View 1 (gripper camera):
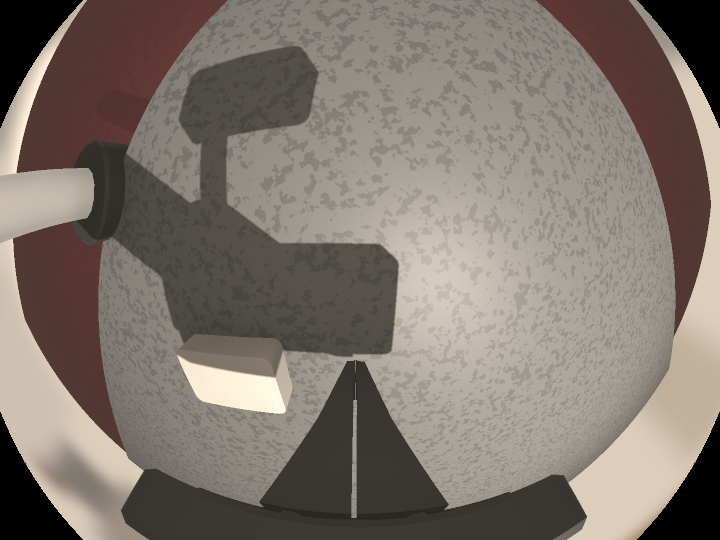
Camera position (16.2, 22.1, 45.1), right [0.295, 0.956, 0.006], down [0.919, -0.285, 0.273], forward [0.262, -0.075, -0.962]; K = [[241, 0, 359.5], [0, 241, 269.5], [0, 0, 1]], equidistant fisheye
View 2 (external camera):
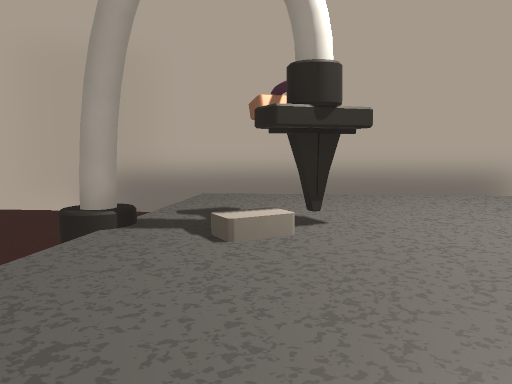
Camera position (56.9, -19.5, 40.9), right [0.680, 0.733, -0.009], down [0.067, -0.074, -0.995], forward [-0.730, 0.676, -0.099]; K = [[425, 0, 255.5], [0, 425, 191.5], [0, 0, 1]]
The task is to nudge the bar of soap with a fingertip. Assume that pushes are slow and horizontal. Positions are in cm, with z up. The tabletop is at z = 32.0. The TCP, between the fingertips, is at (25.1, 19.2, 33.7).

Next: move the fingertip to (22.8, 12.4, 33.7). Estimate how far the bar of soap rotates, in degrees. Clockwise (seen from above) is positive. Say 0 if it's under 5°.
-12
